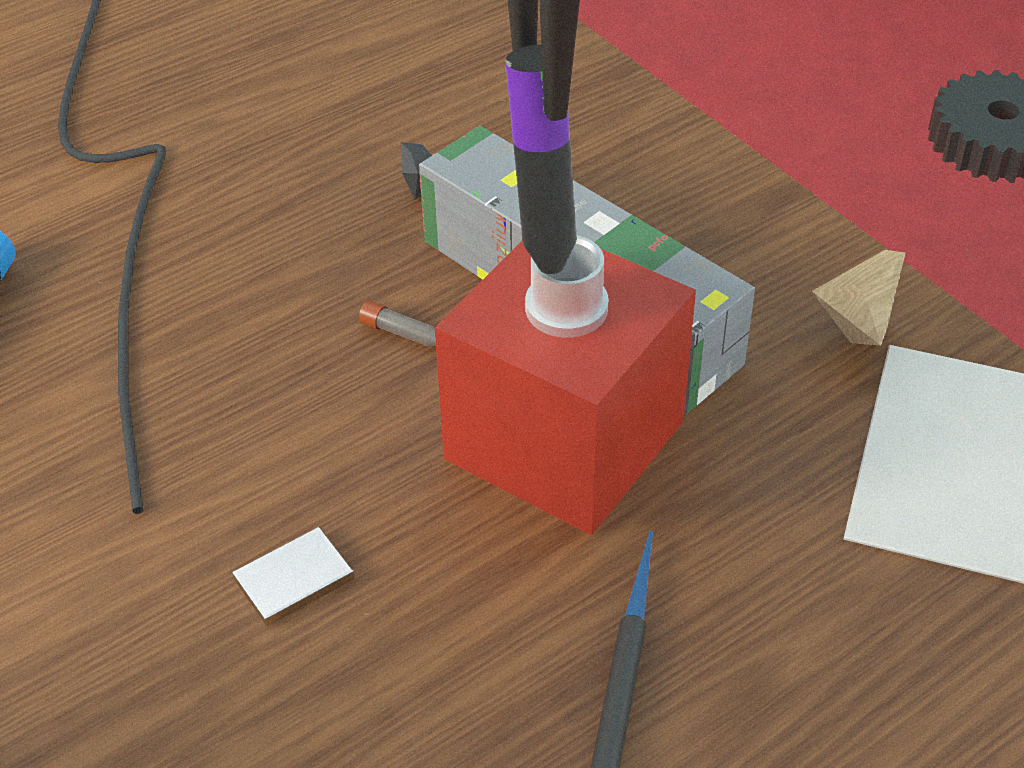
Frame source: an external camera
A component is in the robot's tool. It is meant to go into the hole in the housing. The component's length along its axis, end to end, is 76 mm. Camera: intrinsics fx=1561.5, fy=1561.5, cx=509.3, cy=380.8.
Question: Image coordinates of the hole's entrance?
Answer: x=567, y=258
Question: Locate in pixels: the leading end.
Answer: x=551, y=266
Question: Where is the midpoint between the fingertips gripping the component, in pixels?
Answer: x=539, y=92
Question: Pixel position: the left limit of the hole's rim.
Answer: x=538, y=258
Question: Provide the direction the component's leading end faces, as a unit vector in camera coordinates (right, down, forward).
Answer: [0.08, 0.78, 0.62]
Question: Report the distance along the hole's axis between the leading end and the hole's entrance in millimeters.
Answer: 3 mm
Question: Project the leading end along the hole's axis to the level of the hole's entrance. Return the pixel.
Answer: x=551, y=272
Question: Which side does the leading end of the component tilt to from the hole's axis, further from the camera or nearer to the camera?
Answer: Nearer
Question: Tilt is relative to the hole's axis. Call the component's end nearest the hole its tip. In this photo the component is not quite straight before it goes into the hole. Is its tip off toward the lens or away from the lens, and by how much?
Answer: Toward the lens, 8.1°
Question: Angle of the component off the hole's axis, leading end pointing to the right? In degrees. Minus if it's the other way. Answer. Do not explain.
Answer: 4.2
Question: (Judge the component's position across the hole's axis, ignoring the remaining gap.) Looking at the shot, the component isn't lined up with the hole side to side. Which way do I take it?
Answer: Right
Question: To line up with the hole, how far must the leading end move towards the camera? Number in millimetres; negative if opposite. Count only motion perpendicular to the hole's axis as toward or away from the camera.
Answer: -7
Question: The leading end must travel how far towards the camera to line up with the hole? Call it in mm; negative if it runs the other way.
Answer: -7
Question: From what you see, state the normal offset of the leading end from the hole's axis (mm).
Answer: 9 mm
